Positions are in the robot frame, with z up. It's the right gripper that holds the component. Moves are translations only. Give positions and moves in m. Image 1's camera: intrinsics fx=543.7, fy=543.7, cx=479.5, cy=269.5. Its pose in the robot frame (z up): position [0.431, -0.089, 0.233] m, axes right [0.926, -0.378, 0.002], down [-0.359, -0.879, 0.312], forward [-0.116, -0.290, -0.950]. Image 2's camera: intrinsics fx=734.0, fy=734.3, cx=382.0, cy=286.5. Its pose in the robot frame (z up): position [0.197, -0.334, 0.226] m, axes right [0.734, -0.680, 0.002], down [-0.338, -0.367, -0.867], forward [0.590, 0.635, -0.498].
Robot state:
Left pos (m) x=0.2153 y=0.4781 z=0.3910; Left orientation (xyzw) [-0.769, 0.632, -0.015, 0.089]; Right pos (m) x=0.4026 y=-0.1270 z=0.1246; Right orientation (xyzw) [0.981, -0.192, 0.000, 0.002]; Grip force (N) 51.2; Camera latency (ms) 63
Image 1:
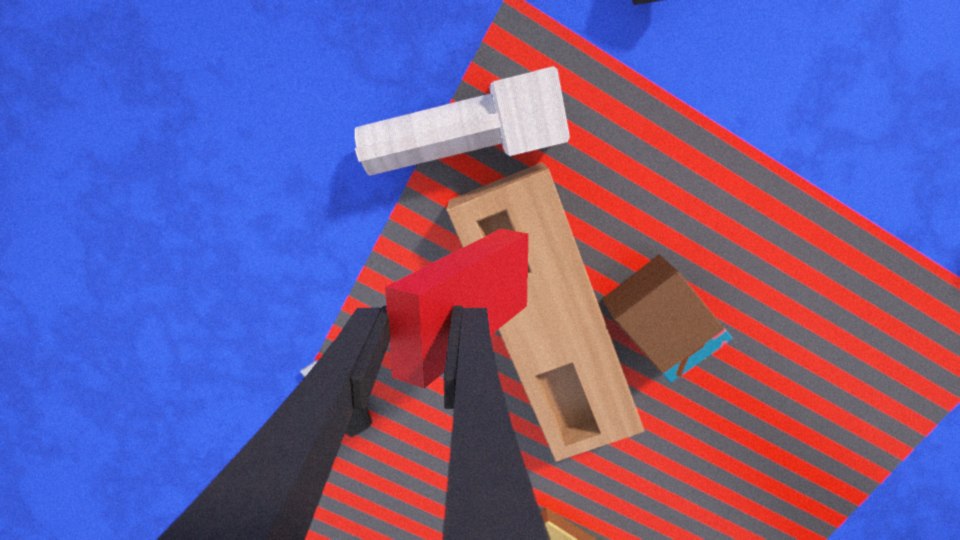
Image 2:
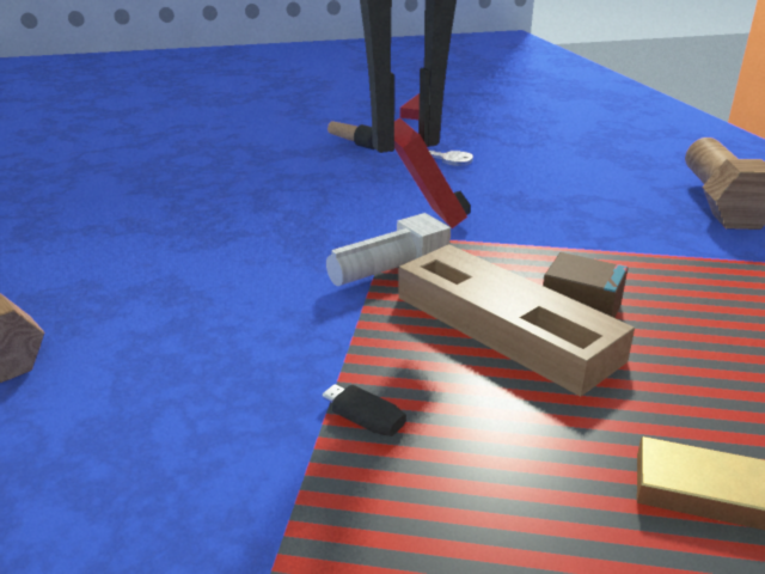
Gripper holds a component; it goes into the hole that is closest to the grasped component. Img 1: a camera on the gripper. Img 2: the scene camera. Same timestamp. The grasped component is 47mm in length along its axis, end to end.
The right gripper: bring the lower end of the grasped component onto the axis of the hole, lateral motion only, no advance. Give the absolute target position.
x=0.4005 y=-0.1287 z=0.1246

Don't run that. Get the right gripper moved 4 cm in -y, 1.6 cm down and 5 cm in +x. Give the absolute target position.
x=0.4526 y=-0.1670 z=0.1086
